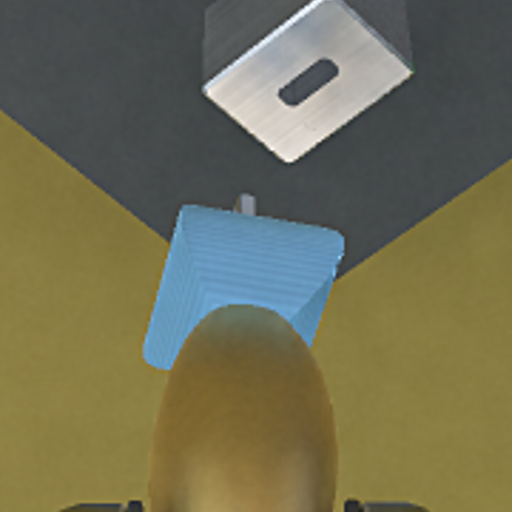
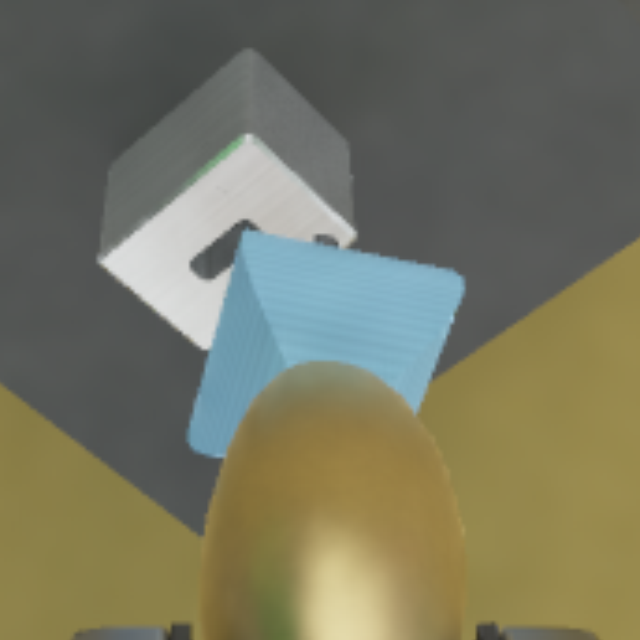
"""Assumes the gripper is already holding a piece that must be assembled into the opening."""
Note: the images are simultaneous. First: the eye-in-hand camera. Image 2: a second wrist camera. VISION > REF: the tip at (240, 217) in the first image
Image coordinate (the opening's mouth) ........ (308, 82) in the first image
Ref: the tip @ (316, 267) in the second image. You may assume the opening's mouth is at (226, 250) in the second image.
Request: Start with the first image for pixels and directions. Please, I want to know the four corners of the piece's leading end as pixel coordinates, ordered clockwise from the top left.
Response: (238, 192), (257, 195), (243, 242), (224, 239)

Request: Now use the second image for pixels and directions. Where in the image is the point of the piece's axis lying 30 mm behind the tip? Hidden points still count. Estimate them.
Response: (329, 557)

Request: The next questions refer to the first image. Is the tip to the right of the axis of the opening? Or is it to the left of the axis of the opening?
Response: Left

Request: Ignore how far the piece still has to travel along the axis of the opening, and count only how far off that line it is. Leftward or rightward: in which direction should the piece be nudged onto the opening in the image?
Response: Rightward

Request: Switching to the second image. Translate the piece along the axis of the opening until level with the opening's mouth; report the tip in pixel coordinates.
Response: (311, 176)

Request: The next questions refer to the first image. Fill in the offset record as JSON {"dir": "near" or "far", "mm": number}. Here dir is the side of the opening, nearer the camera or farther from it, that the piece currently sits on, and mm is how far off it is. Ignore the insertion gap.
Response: {"dir": "far", "mm": 6.6}

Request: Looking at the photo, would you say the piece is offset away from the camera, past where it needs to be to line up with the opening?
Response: Yes

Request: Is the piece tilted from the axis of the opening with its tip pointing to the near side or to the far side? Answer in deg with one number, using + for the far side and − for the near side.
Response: 0

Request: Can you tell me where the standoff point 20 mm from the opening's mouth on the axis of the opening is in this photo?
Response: (316, 213)

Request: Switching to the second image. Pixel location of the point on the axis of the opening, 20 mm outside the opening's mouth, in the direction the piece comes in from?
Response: (222, 408)

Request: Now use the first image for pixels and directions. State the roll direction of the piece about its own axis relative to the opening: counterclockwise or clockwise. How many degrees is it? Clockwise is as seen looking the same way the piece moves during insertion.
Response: Counterclockwise, 34°

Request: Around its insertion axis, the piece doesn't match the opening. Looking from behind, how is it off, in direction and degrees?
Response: Counter-clockwise by 34°

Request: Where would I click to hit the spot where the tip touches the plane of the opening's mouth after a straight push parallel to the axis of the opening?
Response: (240, 138)

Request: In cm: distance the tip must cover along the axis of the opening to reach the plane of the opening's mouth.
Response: 1.24 cm

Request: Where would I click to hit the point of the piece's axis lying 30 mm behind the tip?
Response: (242, 453)

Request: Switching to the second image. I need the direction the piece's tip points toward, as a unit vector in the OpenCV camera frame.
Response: [0.00, -0.68, 0.74]

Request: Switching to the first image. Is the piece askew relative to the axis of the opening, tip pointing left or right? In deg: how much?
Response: 0°
